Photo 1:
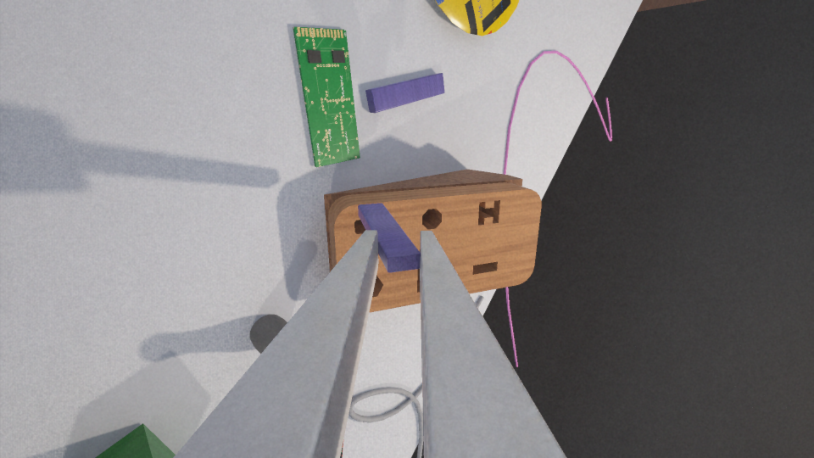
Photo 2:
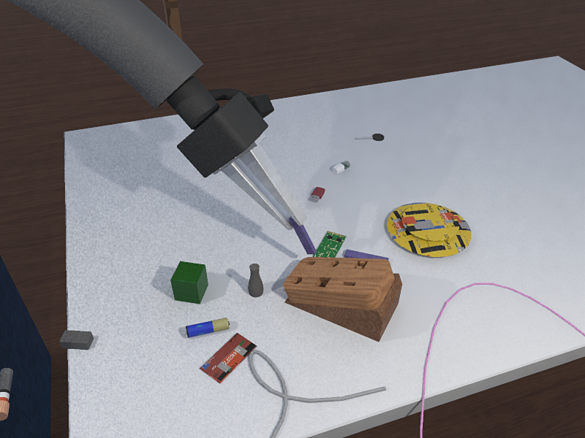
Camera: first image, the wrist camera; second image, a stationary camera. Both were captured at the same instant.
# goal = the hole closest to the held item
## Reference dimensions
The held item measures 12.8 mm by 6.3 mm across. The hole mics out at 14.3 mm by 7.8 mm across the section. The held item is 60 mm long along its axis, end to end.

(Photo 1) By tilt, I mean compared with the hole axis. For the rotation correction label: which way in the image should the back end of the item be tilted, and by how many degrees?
Right, 2°
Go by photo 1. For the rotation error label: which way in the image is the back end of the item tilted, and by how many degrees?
Left, 2°
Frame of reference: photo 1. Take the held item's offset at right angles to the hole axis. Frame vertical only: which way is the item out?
Toward the top
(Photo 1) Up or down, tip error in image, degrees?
Up 4°
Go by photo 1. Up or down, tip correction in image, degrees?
Down 4°
